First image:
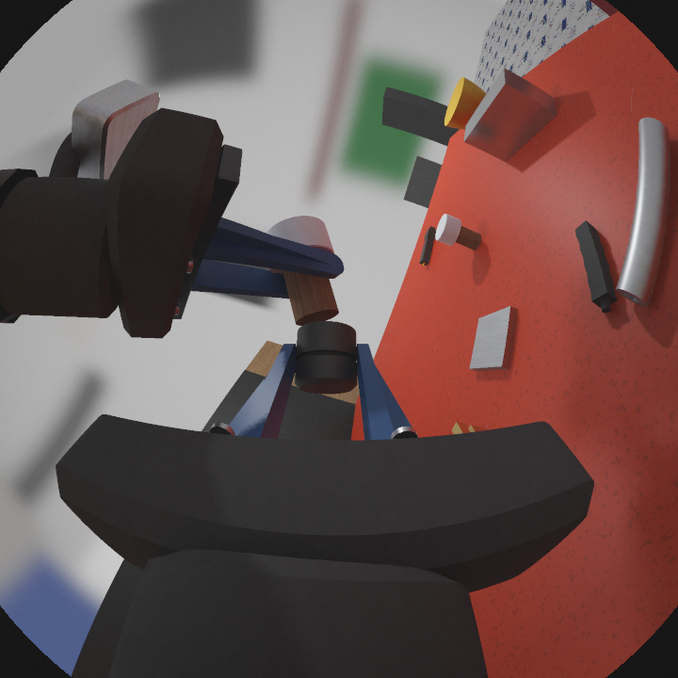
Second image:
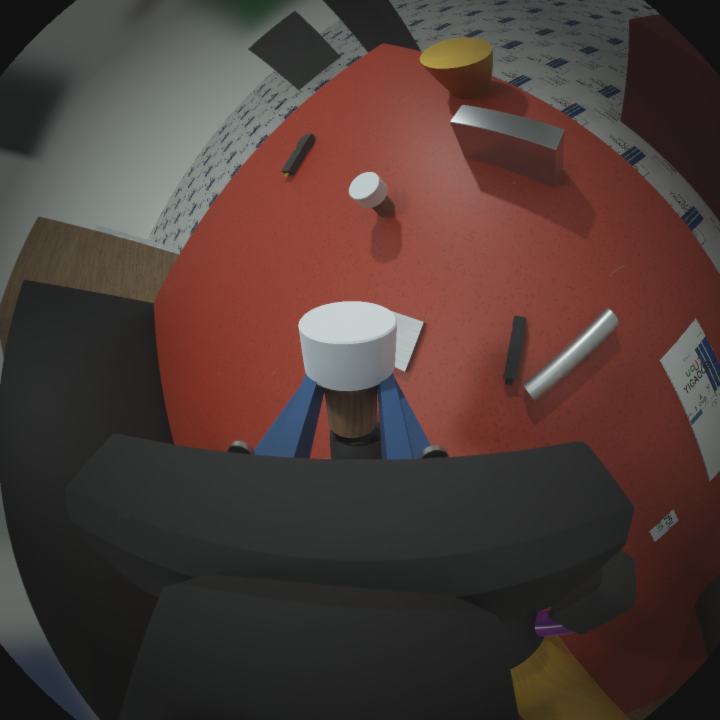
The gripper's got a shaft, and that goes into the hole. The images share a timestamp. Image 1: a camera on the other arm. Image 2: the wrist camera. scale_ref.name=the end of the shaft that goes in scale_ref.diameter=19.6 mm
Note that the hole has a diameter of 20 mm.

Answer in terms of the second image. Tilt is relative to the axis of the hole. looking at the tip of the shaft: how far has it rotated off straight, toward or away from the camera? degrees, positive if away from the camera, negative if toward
+20°
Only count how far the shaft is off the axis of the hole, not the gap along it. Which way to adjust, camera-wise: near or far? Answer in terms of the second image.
Far.
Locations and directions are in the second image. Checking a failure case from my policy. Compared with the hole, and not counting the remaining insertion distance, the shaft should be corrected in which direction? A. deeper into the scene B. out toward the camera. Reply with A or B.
A
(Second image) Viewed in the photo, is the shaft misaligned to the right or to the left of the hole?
Left
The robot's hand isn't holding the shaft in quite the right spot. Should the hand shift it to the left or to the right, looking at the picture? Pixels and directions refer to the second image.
It should shift it to the right.
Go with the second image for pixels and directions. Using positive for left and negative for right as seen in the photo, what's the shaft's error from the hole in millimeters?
+2.5 mm
